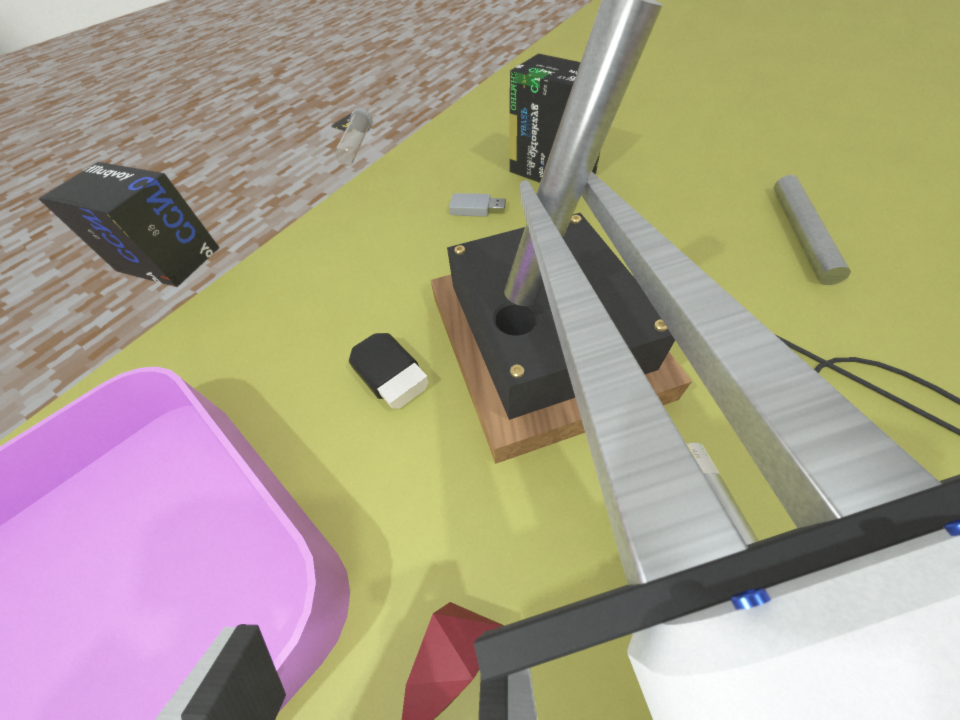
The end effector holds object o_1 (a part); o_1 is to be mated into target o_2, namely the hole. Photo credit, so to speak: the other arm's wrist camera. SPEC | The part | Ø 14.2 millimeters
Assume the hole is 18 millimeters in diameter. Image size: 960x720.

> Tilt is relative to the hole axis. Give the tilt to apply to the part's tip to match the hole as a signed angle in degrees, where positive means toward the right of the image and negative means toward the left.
+15°

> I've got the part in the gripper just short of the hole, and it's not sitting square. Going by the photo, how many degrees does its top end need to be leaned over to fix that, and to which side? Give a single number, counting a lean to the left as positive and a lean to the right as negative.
15°

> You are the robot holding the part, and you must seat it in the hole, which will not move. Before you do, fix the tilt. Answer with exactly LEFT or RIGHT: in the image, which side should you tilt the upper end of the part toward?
LEFT

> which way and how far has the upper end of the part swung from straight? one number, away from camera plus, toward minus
+6°

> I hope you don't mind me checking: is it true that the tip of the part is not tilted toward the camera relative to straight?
No

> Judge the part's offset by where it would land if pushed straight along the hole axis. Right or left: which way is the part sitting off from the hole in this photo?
right

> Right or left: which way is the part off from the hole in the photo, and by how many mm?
Right, 1.8 mm

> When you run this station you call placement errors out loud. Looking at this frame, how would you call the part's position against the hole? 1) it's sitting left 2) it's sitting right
2

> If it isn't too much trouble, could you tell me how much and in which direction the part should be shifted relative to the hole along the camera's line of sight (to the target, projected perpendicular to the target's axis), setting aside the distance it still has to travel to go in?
2.9 mm toward the camera

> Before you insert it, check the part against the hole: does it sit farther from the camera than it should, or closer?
Farther
